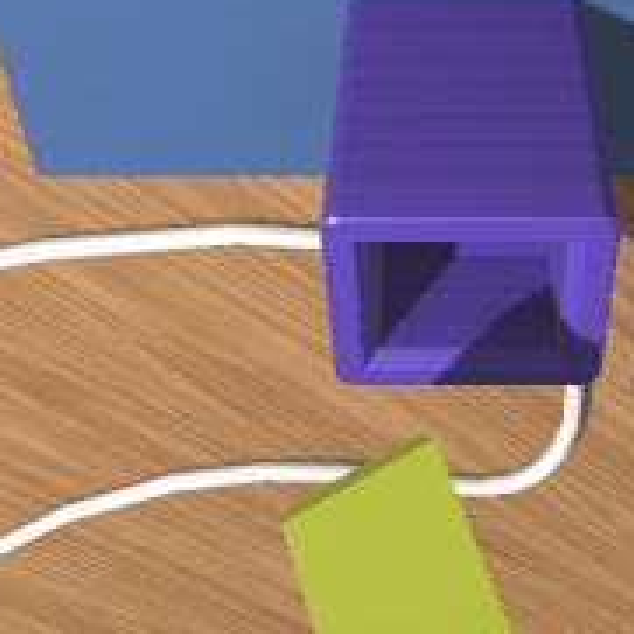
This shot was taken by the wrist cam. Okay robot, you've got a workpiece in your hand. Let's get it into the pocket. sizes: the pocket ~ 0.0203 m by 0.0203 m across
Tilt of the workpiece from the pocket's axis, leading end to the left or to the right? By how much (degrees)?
left, 26.1°

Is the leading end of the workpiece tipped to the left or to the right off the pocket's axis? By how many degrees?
left, 26.1°

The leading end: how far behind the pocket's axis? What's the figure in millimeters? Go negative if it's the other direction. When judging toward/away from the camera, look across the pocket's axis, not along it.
+2.3

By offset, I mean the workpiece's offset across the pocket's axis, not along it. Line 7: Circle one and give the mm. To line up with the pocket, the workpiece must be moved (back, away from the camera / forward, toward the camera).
Forward, toward the camera, 2.3 mm

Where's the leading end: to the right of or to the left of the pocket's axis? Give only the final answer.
left

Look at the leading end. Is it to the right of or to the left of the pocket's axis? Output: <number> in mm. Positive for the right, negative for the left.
-11.0

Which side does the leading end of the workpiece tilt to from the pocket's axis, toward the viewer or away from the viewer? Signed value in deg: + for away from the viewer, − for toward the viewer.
-22.9
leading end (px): (355, 473)
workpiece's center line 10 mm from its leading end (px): (397, 594)
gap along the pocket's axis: 15.1 mm
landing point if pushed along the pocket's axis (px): (365, 320)
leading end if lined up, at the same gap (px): (471, 463)
